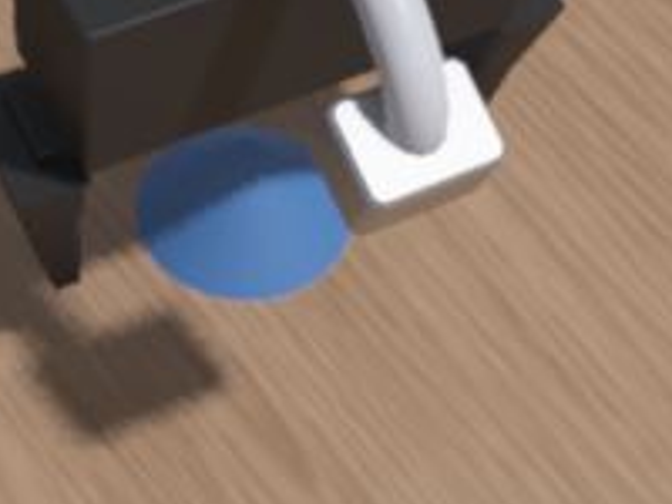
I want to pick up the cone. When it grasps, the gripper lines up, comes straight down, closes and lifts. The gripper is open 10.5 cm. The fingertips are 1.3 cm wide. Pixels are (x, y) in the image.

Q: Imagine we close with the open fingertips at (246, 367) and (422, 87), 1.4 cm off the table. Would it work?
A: No.
